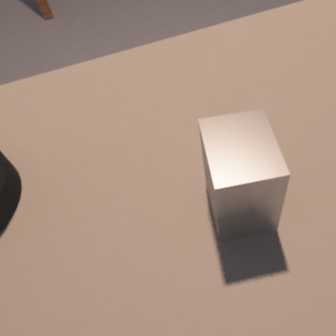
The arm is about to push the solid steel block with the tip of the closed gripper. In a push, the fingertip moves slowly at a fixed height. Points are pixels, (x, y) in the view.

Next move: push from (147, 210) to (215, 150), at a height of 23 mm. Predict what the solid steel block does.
It slides, and turns clockwise by about 35° (seen from above).
